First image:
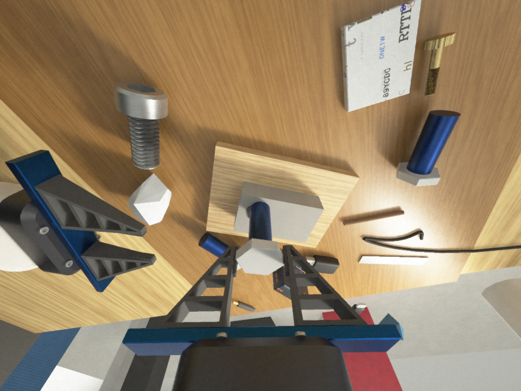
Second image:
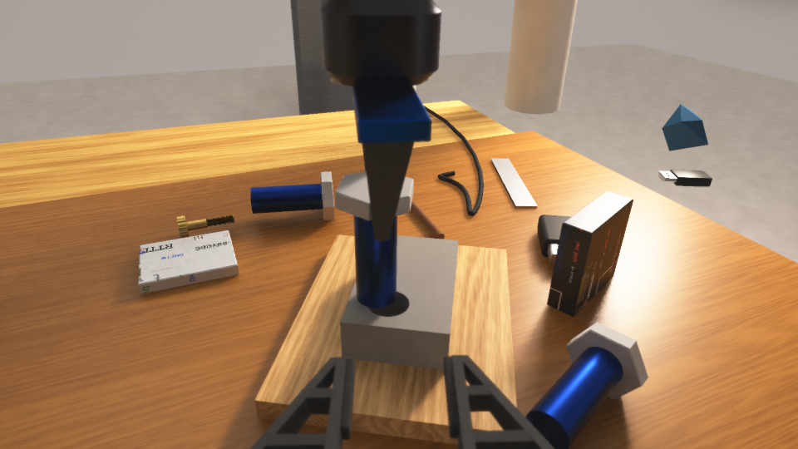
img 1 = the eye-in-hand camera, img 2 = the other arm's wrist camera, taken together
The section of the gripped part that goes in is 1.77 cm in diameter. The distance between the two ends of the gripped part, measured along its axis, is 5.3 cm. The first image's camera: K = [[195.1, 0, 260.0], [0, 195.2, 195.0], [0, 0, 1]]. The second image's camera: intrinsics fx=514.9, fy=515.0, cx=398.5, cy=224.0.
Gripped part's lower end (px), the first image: (260, 209)
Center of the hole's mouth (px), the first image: (255, 212)
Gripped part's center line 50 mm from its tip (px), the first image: (260, 257)
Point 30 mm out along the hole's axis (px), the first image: (255, 238)
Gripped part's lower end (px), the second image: (376, 295)
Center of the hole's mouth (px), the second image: (388, 303)
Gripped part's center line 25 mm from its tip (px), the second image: (376, 247)
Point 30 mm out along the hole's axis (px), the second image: (388, 244)
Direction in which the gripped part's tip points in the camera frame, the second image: [-0.01, 0.87, 0.49]
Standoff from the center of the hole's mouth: 1 mm
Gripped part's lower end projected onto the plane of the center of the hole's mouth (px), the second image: (376, 298)
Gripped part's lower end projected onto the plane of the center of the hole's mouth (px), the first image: (259, 208)

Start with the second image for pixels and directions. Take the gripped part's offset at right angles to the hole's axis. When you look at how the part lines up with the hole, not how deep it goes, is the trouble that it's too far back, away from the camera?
Yes

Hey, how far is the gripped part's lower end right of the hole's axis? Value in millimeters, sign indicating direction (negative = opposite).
-5

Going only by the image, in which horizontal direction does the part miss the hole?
Leftward
